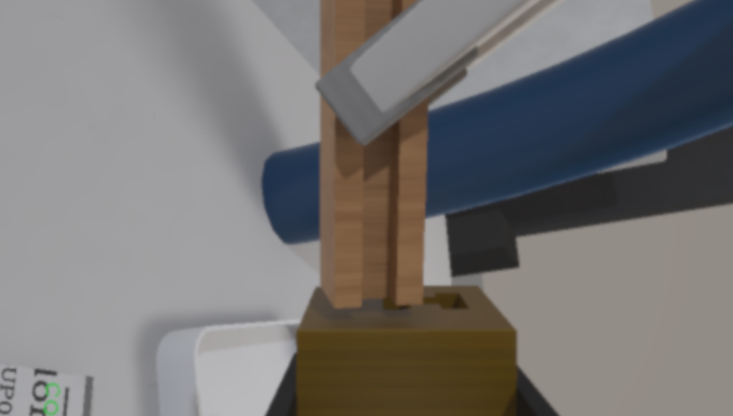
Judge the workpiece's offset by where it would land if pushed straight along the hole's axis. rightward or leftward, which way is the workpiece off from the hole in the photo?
leftward
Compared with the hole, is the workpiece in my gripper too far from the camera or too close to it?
It's too close to the camera.
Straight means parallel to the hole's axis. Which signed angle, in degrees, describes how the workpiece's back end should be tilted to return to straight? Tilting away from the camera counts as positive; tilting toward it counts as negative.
+4.2°
